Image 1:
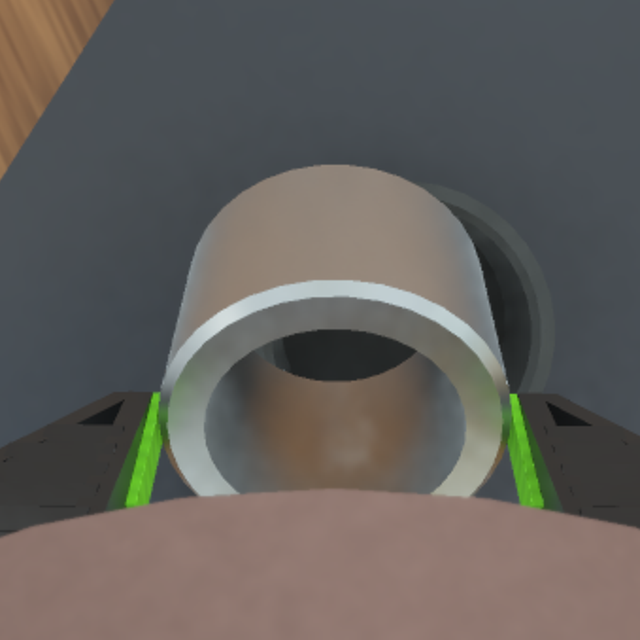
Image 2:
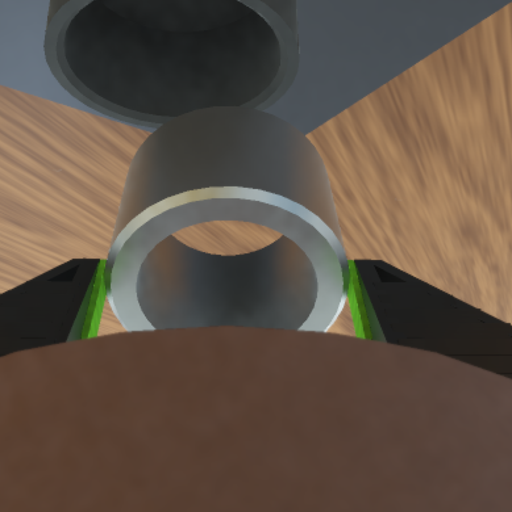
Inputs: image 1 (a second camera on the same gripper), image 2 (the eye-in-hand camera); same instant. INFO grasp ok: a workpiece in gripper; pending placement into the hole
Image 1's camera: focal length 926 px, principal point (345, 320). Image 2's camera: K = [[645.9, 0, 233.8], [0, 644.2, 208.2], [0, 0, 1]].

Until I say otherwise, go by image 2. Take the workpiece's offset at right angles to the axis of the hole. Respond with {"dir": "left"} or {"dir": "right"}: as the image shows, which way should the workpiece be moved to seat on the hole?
{"dir": "left"}
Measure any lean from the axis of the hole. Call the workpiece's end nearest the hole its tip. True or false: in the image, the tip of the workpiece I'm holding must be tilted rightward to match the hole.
False
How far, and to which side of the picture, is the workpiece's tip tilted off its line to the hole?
2° to the right
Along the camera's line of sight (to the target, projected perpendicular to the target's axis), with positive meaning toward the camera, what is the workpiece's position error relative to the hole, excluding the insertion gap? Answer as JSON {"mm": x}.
{"mm": -7.0}
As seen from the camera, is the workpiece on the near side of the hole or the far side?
far
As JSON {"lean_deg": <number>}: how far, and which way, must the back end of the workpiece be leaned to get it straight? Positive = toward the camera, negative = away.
{"lean_deg": -31}
